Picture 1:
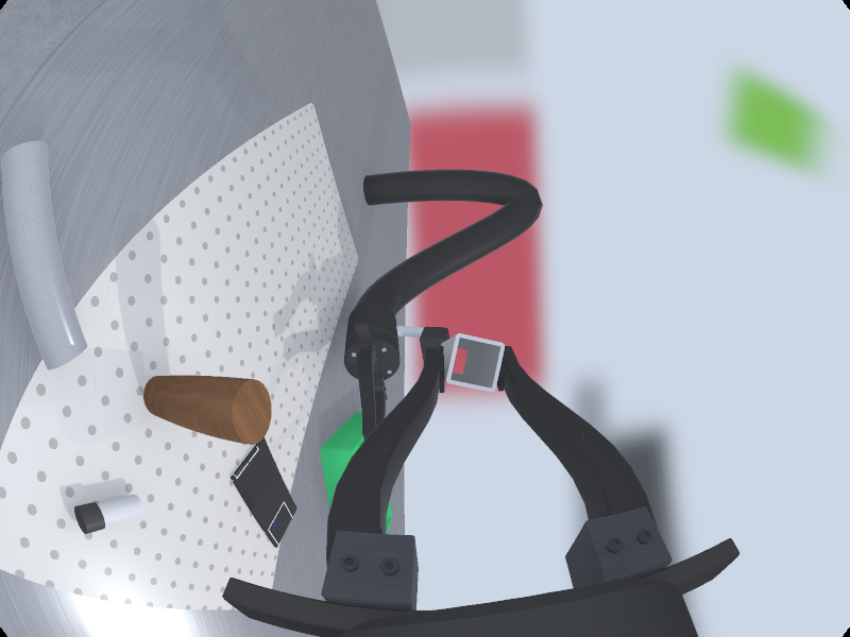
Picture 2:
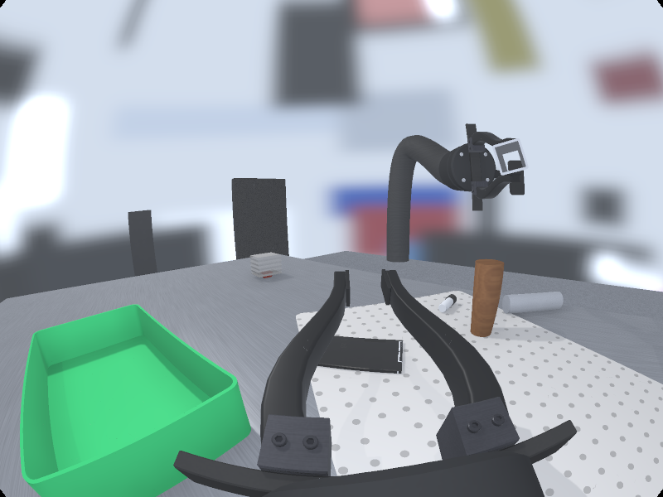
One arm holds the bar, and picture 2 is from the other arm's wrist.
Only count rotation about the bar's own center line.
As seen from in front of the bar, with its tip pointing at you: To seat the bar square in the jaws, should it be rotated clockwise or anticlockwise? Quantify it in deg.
Clockwise, 13°
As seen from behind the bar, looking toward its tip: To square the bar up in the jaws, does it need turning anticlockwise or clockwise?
Anticlockwise
